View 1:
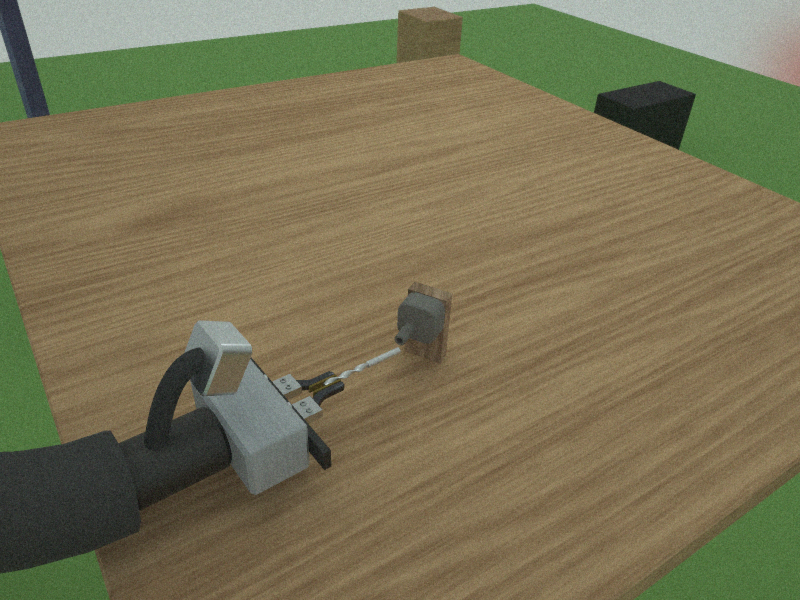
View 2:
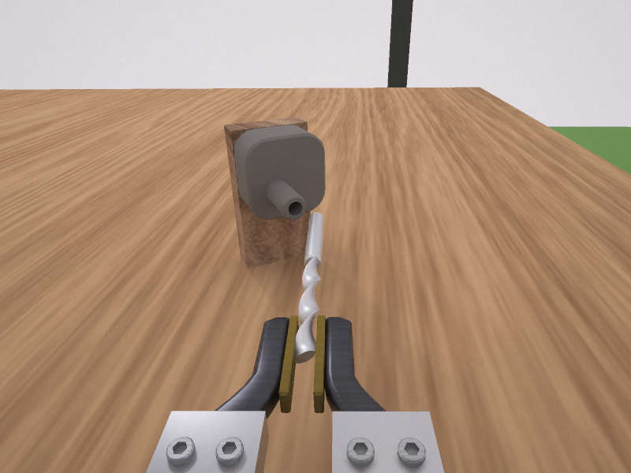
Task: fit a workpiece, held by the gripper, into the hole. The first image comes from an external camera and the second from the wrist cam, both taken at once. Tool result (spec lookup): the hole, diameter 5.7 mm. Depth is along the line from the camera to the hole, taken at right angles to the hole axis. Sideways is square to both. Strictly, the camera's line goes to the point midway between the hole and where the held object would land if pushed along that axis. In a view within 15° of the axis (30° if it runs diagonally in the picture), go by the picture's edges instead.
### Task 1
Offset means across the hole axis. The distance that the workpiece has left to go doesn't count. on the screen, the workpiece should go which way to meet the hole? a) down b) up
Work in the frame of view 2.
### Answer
a
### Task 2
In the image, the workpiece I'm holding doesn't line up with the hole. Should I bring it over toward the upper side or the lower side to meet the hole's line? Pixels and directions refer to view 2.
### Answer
lower
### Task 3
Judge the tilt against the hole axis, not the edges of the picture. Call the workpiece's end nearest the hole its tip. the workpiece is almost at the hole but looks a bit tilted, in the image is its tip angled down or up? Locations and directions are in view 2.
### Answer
its tip is angled up.
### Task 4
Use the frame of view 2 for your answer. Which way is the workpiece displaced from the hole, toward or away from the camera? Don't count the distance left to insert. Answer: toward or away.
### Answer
away
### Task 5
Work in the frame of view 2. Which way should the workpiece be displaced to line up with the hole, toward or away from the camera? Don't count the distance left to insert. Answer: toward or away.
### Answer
toward
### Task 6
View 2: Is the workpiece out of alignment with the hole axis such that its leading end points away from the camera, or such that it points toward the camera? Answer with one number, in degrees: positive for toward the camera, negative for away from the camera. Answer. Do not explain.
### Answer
-18
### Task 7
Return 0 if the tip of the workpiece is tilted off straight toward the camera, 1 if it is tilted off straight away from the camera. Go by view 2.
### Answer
1
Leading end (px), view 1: [399, 350]
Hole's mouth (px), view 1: [399, 340]
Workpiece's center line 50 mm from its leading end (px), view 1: [346, 374]
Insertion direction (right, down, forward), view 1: [0.44, -0.52, 0.74]
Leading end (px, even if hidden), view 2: [316, 218]
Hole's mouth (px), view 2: [295, 208]
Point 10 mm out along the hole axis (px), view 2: [305, 218]
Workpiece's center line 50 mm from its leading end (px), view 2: [309, 301]
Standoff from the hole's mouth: 9.5 mm
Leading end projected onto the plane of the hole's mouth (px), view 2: [306, 208]
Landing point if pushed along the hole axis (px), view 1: [404, 343]
